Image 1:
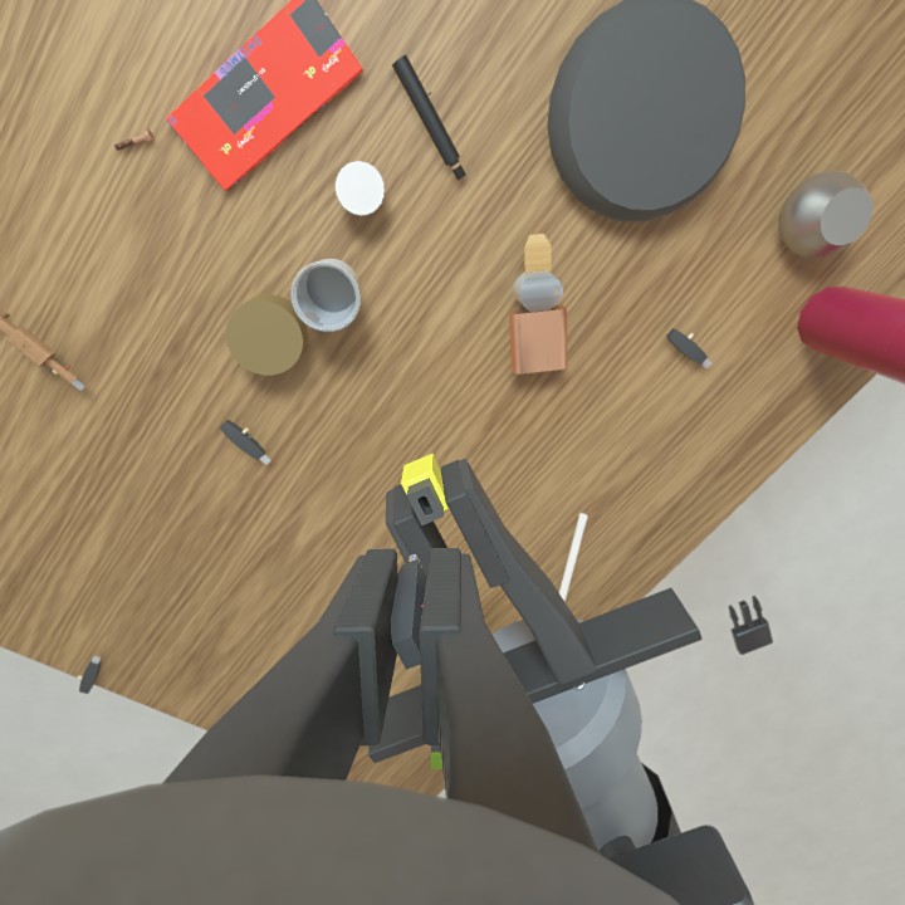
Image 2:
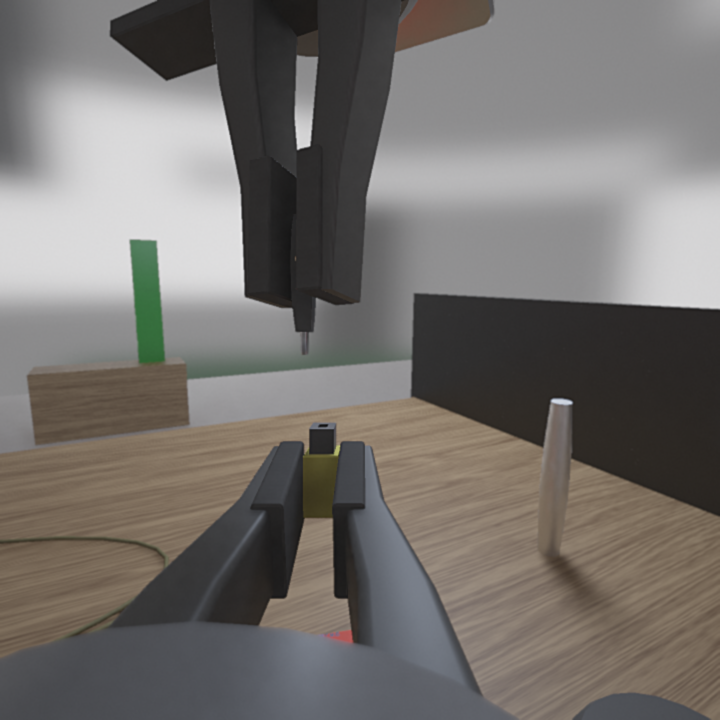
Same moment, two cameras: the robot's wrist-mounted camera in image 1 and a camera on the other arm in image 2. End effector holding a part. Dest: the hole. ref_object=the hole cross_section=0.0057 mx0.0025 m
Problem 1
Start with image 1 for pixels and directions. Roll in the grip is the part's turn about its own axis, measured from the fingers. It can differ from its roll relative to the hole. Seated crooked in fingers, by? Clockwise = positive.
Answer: -21°
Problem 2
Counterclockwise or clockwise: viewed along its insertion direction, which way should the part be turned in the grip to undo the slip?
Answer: It should be turned clockwise in the grip.
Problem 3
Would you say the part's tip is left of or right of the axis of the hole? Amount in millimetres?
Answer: Left, 1.4 mm
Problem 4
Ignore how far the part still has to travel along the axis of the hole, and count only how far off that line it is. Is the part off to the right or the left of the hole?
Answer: It's off to the left.
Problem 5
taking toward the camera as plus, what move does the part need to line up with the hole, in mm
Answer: +6.4 mm
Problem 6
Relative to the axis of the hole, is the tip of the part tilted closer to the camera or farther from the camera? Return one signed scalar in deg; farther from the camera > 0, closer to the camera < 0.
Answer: -1
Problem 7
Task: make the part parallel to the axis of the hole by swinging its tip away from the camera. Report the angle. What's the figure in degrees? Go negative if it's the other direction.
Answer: 1
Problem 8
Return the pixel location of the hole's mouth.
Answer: (425, 506)
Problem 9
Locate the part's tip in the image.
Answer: (416, 560)
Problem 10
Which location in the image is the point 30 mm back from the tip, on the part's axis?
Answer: (410, 633)
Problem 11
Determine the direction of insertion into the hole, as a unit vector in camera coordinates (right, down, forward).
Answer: [-0.03, -0.30, 0.95]
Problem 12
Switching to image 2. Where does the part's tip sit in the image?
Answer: (305, 354)
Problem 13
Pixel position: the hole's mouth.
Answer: (323, 425)
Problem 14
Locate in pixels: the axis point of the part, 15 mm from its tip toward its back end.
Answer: (304, 298)
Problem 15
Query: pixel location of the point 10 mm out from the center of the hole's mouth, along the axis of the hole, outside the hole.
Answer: (322, 389)
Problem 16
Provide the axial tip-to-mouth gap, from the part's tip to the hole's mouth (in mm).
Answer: 19.9 mm
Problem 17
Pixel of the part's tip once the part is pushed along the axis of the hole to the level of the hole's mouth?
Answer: (305, 428)
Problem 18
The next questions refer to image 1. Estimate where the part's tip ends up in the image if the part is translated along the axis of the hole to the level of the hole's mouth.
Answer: (418, 527)
